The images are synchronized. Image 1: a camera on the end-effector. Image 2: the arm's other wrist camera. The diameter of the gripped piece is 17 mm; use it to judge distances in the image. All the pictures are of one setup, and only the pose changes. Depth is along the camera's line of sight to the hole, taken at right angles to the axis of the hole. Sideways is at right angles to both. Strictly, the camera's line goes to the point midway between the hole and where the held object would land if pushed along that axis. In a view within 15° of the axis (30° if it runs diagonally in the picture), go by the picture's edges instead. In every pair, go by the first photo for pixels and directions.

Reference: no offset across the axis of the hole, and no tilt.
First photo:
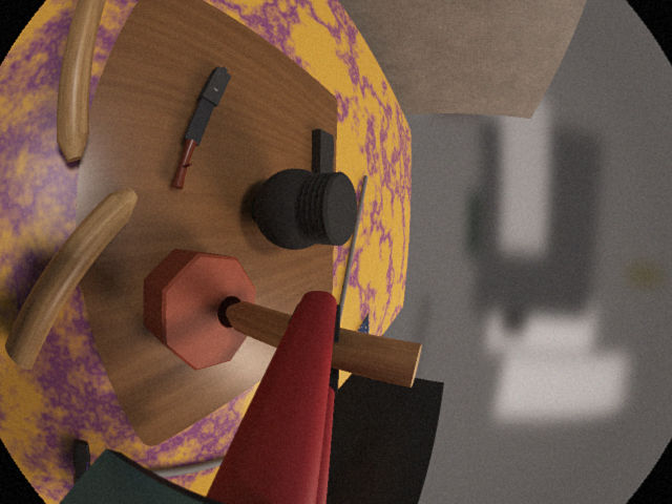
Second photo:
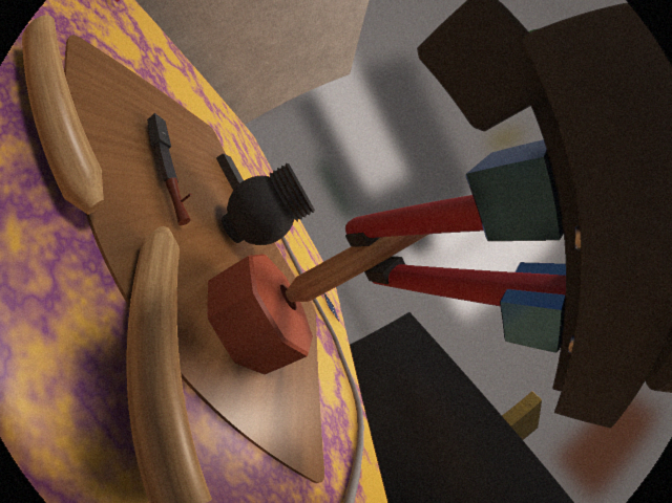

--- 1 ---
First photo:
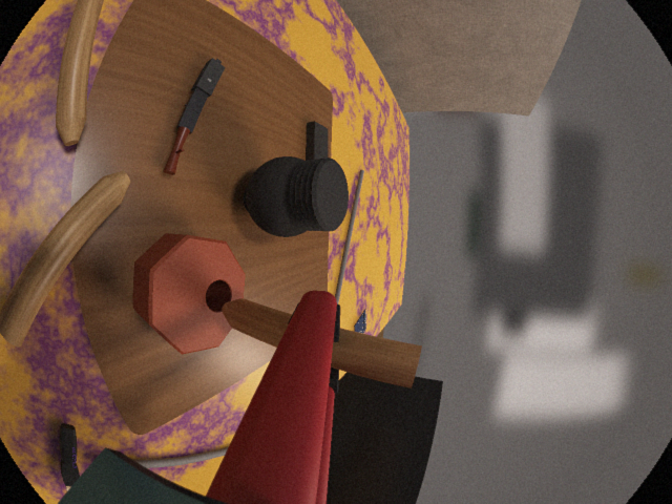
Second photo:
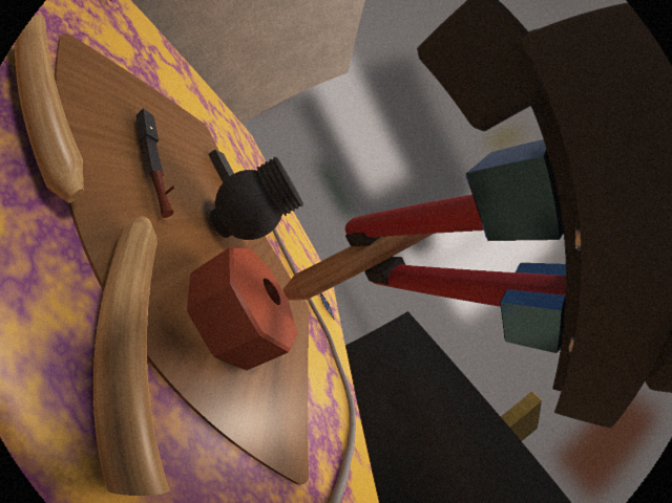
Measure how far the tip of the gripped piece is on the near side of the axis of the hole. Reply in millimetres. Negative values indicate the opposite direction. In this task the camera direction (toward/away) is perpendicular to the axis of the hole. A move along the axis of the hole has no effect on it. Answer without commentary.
-3.4

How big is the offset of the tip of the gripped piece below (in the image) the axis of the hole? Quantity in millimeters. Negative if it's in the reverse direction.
5.1

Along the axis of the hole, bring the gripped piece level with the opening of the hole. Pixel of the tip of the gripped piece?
[220, 306]

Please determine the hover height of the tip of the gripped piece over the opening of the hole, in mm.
6.1 mm

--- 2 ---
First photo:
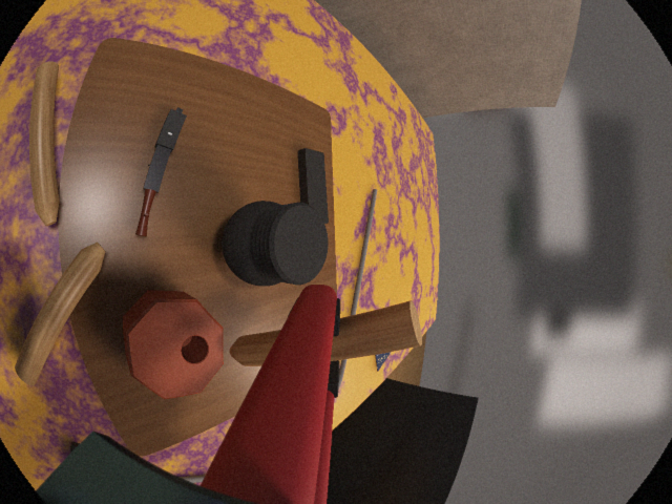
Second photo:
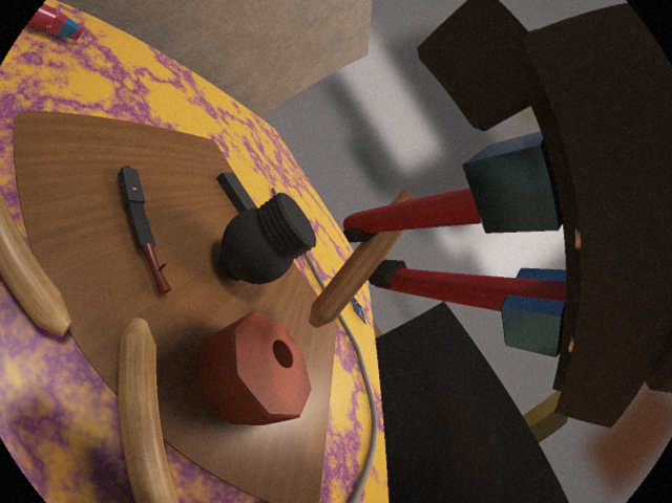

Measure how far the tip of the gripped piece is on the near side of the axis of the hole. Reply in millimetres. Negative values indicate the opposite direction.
-9.6

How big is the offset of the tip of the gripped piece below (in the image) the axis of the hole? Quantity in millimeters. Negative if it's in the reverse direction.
-14.6

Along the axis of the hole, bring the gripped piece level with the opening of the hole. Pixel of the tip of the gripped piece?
[219, 341]

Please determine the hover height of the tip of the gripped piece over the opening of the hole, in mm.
19.5 mm

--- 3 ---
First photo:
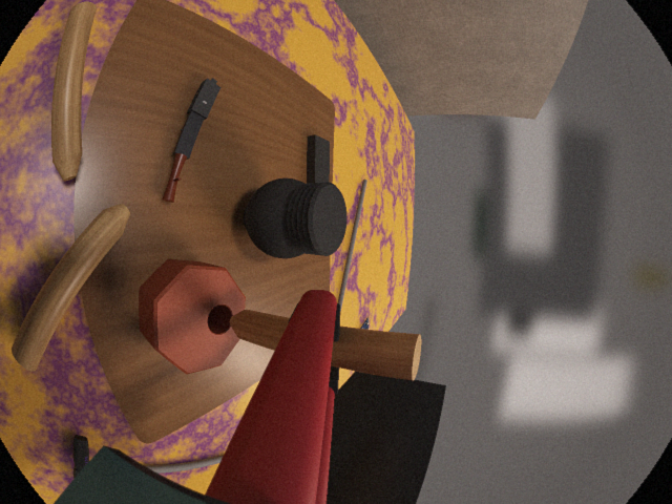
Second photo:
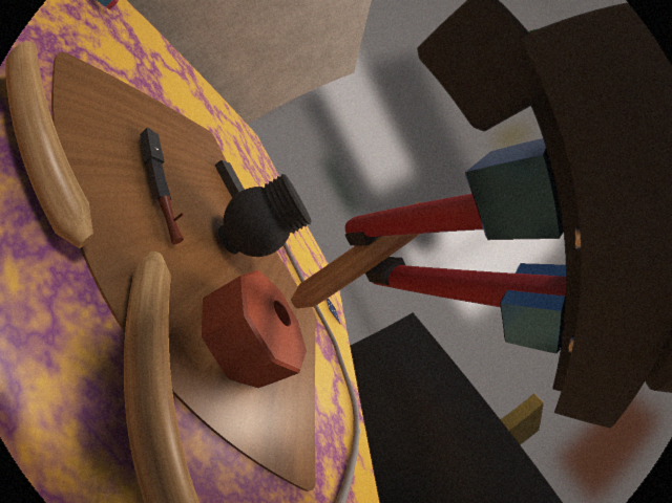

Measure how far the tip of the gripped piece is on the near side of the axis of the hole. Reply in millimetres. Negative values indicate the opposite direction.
-3.0

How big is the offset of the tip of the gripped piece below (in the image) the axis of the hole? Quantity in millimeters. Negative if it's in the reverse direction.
-2.8

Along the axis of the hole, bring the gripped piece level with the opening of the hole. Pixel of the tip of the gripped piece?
[225, 317]

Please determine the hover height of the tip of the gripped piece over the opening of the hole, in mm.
8.9 mm

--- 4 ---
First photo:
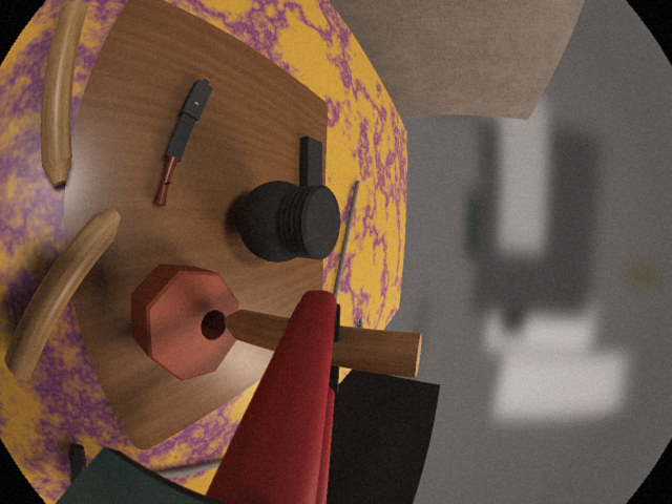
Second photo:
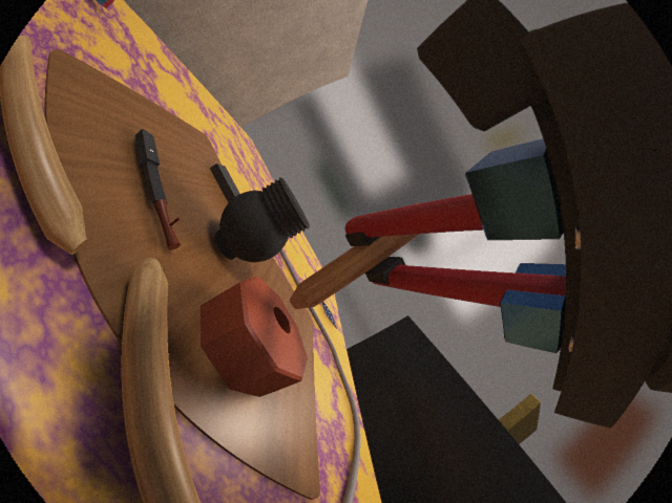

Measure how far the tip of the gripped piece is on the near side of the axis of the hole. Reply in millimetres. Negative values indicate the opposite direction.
-1.2

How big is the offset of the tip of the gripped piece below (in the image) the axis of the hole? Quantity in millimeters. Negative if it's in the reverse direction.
-6.0

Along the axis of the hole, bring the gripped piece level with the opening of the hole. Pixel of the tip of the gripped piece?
[219, 316]

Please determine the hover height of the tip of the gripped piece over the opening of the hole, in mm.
9.8 mm
